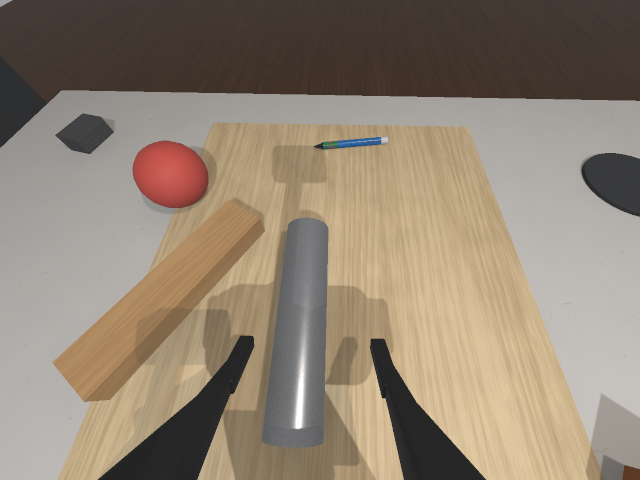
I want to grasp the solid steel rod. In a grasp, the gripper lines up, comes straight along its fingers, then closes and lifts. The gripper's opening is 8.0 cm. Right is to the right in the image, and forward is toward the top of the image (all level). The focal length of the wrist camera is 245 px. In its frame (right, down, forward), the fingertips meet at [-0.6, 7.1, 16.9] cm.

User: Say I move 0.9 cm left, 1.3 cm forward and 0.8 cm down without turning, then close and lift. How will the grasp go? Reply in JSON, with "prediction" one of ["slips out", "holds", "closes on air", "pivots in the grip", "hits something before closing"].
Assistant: {"prediction": "slips out"}

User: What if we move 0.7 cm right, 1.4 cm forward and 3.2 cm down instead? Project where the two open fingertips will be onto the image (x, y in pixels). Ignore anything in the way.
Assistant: [274, 328] and [370, 330]

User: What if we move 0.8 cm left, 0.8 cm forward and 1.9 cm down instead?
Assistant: [251, 333] and [354, 335]
